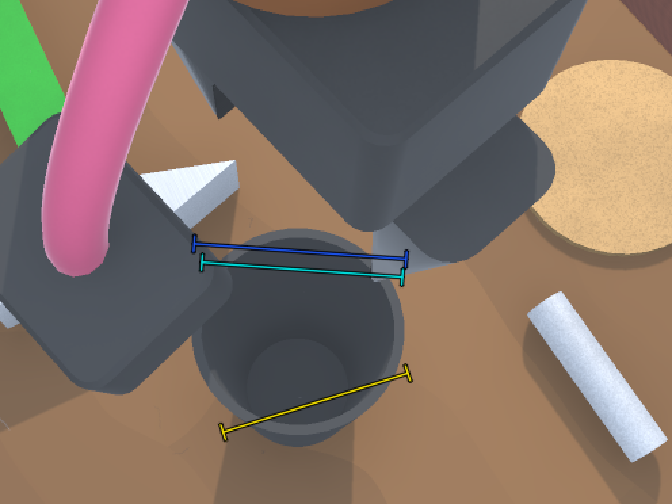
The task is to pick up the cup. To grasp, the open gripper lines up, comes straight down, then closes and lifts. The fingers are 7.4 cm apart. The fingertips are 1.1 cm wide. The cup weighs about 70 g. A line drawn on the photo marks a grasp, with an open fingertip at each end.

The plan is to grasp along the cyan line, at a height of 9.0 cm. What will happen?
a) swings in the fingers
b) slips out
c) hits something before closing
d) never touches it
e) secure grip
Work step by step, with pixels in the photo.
Open fingertips: [201, 262] and [402, 277]
Way in: clear.
The fingers overlap it by 1.6 cm from their tips.
They meet a corner or a slope.
That's too steep for friction to hold.
Answer: b
